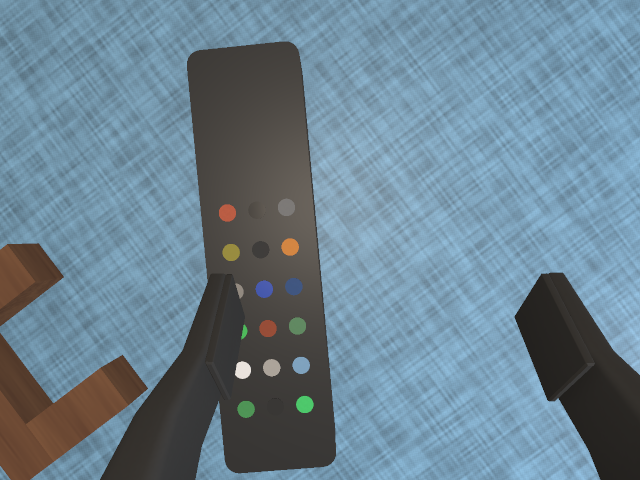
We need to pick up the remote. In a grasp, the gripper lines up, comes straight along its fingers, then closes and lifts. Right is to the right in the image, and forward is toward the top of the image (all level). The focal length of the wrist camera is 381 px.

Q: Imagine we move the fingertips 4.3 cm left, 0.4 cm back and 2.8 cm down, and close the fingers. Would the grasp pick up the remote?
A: Yes

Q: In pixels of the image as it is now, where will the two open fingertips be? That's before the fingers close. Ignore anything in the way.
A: [148, 293] and [377, 293]

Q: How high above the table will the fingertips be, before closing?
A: 2.3 cm

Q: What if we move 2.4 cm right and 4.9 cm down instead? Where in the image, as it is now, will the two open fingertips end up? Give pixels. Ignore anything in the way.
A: [320, 278] and [525, 277]

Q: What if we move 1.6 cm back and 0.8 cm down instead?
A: [245, 340] and [514, 340]

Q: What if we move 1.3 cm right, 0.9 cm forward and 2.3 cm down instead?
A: [289, 263] and [530, 262]

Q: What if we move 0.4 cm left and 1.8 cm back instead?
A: [225, 351] and [511, 352]

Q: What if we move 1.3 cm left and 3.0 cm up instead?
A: [155, 316] and [535, 316]

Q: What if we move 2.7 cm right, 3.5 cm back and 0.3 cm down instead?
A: [323, 402] and [604, 403]

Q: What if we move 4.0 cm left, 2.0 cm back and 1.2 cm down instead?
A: [136, 346] and [391, 347]
